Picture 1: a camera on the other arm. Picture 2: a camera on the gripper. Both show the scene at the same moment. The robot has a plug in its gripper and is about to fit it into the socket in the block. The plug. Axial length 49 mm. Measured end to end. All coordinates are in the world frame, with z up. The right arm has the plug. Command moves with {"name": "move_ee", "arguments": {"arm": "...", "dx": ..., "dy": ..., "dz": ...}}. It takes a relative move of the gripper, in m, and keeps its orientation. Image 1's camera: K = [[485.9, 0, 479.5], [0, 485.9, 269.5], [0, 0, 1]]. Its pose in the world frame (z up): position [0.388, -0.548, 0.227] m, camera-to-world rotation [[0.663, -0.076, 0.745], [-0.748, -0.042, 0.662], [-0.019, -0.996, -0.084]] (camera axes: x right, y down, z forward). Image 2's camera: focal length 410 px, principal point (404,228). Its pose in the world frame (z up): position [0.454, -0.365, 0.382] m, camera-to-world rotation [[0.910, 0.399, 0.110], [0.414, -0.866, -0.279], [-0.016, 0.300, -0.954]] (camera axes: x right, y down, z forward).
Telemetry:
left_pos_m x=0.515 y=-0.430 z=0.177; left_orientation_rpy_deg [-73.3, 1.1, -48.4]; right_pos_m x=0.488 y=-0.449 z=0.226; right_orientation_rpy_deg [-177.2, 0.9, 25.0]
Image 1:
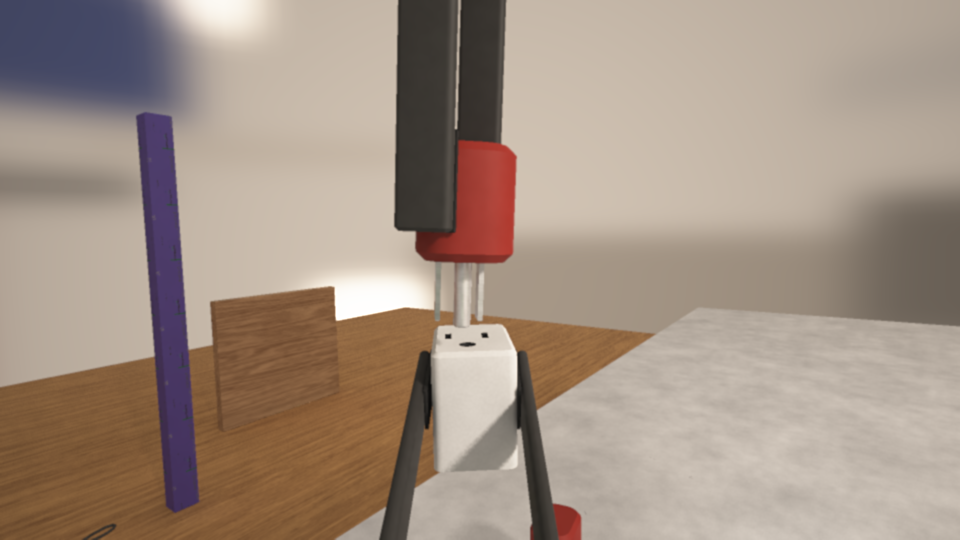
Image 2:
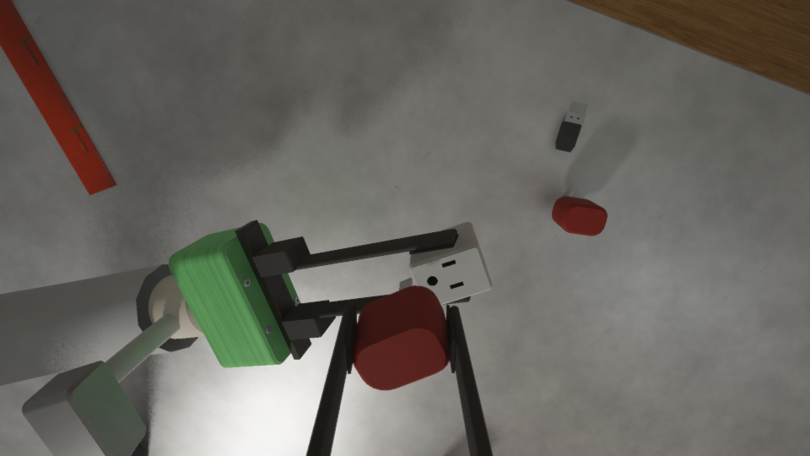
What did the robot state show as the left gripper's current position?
x=0.515 y=-0.430 z=0.177
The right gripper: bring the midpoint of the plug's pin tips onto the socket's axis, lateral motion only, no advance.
{"name": "move_ee", "arguments": {"arm": "right", "dx": 0.017, "dy": 0.013, "dz": 0.001}}
